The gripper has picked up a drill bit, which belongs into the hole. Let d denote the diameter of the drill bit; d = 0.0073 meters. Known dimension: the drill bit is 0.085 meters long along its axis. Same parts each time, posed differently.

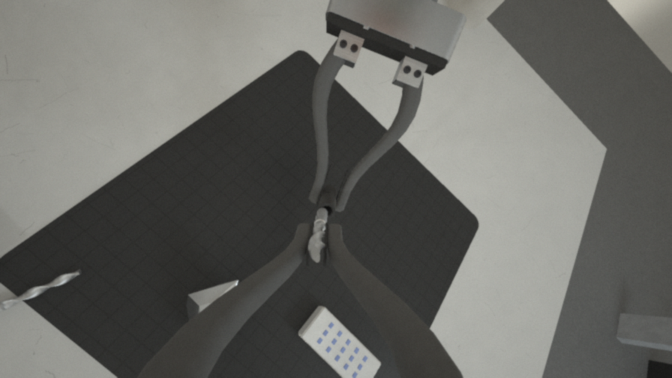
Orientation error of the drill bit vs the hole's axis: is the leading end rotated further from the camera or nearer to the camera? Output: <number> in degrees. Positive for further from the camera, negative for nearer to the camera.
+12.4
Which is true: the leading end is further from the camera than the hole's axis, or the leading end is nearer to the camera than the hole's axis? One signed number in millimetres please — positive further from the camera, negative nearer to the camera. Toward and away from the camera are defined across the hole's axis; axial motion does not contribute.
+1.5
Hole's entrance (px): (326, 211)
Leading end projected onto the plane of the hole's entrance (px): (322, 212)

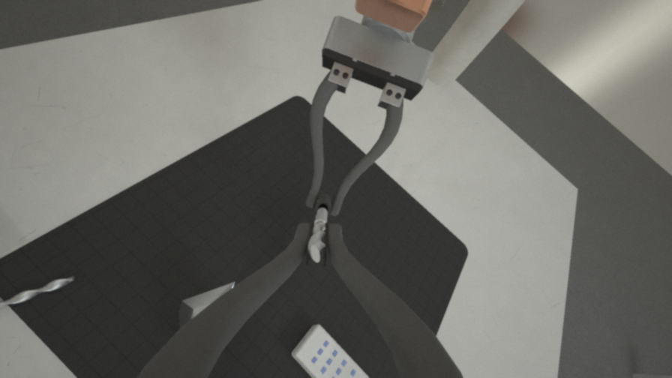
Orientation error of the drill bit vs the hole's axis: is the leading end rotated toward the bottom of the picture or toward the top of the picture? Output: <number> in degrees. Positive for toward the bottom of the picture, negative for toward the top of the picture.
0.0
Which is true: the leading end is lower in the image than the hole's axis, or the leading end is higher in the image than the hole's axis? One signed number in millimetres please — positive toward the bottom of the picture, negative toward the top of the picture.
0.0
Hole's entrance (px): (322, 208)
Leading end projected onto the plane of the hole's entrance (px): (322, 208)

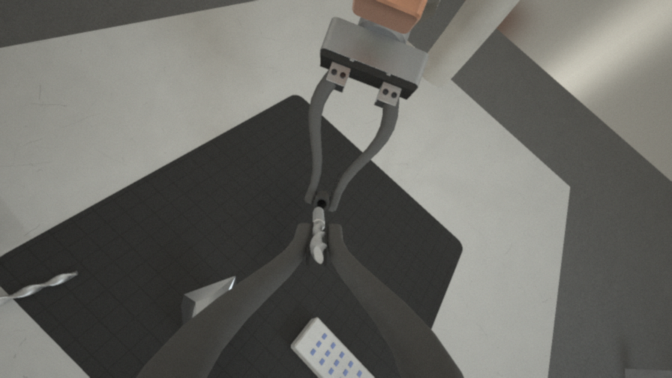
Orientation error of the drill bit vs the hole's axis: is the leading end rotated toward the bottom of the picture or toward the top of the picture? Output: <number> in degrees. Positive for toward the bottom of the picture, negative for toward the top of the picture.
-0.6
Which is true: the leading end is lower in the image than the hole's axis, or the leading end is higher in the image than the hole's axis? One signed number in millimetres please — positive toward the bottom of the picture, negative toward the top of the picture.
+1.6
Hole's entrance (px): (321, 204)
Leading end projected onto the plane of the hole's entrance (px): (319, 206)

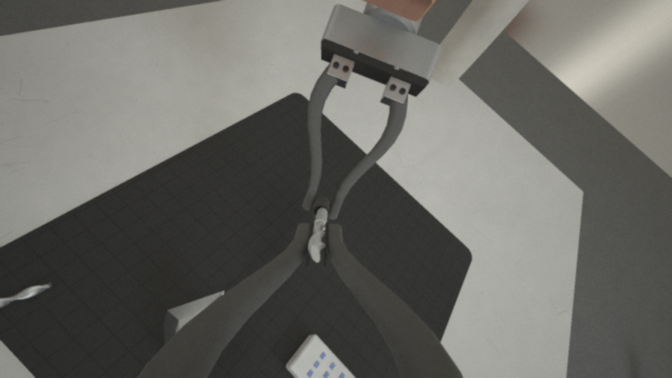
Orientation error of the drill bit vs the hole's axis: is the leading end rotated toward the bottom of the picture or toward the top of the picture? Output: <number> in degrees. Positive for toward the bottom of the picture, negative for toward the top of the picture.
0.0
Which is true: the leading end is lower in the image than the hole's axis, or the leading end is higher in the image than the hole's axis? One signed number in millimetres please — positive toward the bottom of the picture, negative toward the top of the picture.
+0.4
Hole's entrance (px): (320, 212)
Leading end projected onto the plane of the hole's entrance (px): (322, 212)

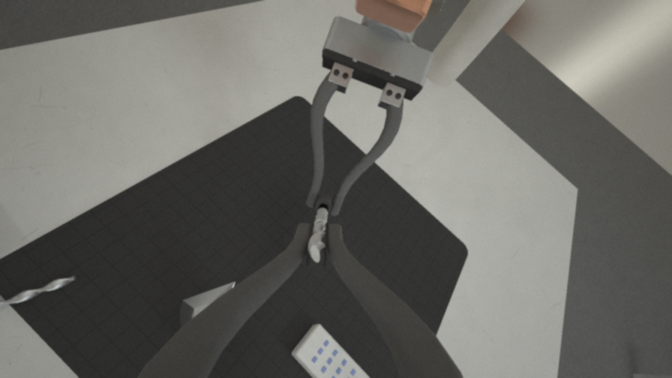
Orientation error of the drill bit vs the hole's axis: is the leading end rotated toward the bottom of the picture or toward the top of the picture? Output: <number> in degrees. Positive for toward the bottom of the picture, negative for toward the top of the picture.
0.0
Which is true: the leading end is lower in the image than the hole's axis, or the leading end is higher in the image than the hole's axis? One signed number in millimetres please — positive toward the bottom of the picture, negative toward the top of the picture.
0.0
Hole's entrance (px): (323, 208)
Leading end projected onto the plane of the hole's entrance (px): (323, 208)
